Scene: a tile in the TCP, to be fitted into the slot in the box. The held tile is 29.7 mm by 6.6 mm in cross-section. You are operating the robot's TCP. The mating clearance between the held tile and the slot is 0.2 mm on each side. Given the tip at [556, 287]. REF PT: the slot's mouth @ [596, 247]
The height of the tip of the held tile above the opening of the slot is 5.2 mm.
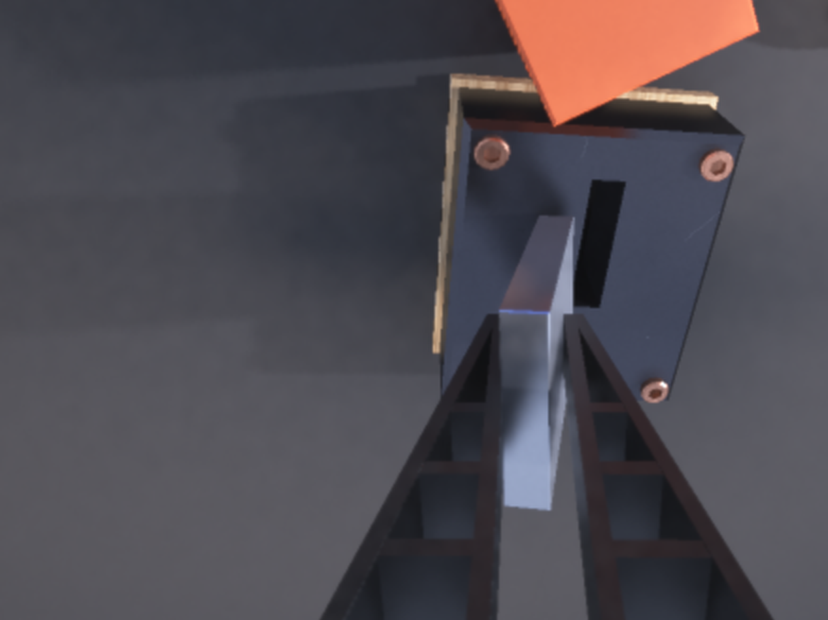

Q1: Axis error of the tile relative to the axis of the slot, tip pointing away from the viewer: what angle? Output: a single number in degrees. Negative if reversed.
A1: 17

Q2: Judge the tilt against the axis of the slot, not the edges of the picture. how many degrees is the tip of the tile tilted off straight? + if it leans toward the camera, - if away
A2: -17°

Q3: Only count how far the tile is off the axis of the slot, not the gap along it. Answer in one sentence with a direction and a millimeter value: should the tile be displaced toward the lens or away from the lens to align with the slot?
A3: It should be displaced 2.4 mm toward the lens.

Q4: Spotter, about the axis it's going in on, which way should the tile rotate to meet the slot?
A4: Clockwise

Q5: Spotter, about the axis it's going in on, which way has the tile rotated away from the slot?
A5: Counterclockwise

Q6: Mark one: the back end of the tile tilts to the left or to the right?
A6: left

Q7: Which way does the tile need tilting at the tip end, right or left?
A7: Left
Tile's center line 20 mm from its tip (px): [545, 331]
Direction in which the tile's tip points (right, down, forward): [0.16, -0.26, 0.95]
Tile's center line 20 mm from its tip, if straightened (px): [576, 353]
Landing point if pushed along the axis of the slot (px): [551, 273]
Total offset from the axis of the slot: 1.05 cm
